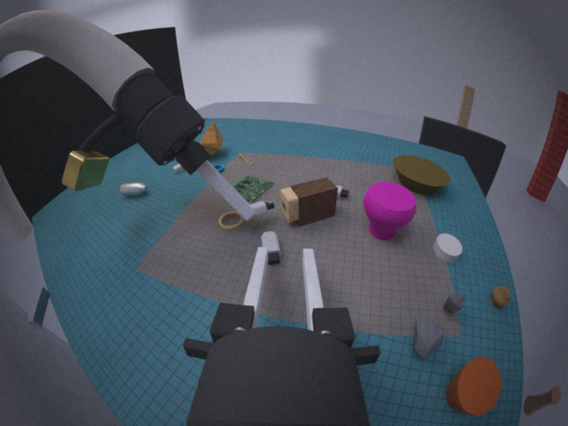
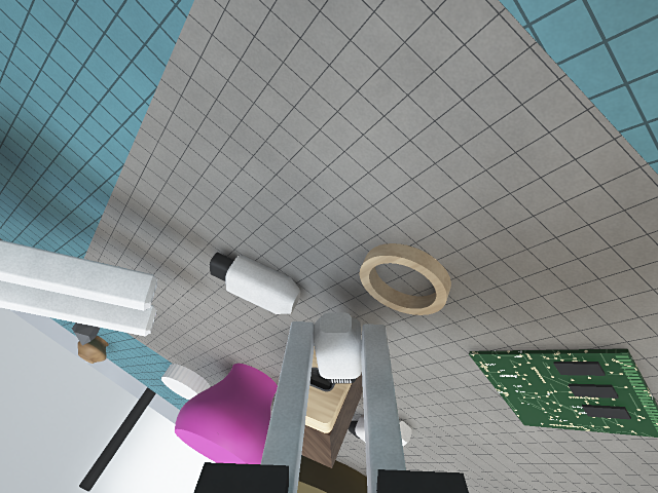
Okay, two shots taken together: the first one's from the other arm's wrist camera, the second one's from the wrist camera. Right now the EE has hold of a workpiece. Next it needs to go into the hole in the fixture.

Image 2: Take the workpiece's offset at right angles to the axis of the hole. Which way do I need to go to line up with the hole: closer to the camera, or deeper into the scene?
Deeper into the scene.

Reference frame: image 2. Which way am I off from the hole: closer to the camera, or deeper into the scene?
Closer to the camera.

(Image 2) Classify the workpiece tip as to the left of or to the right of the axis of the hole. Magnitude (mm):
right, 9 mm

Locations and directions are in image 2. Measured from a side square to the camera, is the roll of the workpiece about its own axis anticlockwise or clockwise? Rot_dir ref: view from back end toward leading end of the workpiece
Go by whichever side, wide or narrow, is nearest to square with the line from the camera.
clockwise

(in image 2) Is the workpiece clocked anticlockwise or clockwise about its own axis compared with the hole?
anticlockwise

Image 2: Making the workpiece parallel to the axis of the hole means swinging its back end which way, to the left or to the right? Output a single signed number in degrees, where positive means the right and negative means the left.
+3

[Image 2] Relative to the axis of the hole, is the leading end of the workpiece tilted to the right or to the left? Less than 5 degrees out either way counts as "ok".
ok

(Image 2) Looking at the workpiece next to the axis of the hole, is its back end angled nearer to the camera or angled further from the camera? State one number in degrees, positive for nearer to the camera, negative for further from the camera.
-3

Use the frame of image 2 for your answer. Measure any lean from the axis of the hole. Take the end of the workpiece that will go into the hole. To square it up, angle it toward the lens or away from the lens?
Away from the lens
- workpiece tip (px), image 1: (272, 204)
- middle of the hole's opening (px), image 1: (284, 206)
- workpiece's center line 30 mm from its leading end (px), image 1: (247, 212)
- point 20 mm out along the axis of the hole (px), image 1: (267, 211)
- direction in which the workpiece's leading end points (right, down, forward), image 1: [0.91, -0.31, 0.28]
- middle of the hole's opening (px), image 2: (320, 379)
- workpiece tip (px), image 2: (341, 375)
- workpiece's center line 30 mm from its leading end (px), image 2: (337, 337)
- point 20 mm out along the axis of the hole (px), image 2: (318, 357)
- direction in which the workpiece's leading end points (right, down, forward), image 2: [0.06, 0.67, 0.74]
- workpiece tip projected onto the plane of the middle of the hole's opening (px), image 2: (341, 386)
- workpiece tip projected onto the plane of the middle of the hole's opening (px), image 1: (281, 202)

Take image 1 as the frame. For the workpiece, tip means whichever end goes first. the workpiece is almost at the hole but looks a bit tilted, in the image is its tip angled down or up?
its tip is angled up.

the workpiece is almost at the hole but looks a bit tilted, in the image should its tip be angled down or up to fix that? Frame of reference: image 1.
its tip should be angled down.
